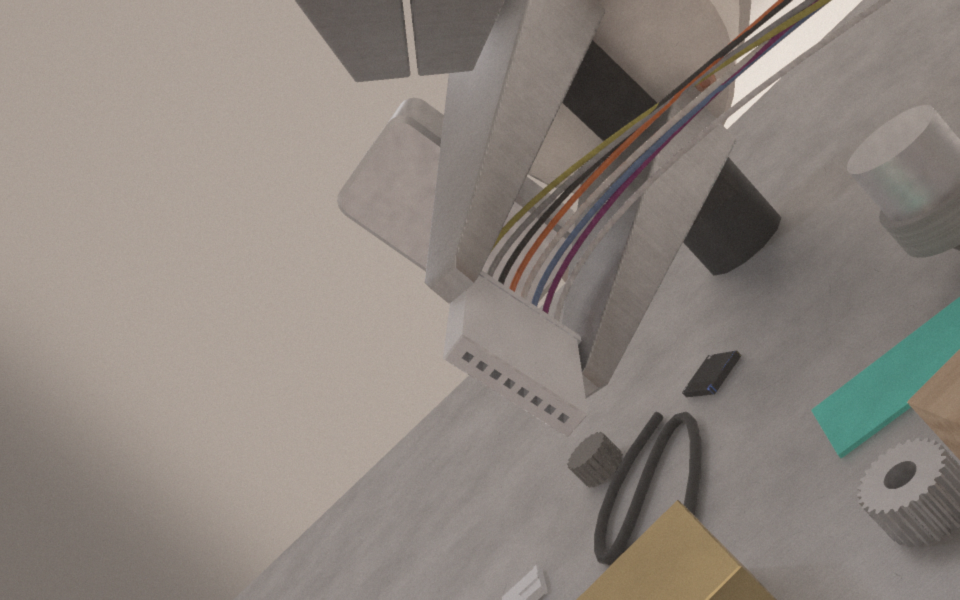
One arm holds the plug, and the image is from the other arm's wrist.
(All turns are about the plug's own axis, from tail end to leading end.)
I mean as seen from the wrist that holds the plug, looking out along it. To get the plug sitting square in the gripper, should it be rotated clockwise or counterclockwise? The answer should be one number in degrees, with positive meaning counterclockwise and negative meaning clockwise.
7.0
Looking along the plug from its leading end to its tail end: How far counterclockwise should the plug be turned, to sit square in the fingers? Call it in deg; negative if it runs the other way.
-7.0
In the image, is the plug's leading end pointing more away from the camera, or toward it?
Toward
